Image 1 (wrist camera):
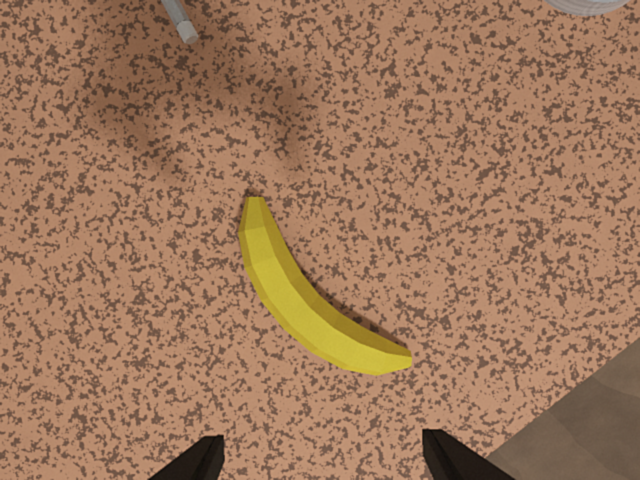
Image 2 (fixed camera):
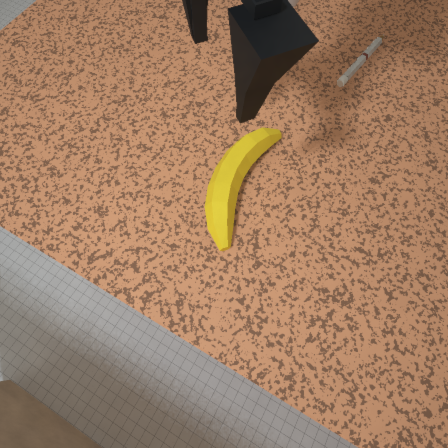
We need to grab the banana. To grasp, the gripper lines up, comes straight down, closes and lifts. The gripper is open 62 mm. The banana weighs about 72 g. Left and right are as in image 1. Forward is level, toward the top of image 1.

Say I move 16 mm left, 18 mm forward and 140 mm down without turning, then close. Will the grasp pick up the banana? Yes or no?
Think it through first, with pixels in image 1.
Open fingertips: [247, 304] and [343, 301]
Their height above the table: 9 mm
Way in: clear.
The fingers overlap it by 18 mm from their tips.
Width at the pads: 47 mm
Once gripped, the pads press on it about 10° from head-on.
Weight: about 72 g
Center of mass: [308, 304], 5 mm horizontally from the middle of where it's gripped
The pads can hold that.
Answer: Yes

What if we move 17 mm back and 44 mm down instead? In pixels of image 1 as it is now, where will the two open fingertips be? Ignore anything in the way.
[248, 430] and [395, 426]

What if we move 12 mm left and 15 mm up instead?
[169, 476] and [392, 470]

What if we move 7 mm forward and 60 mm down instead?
[253, 362] and [389, 358]
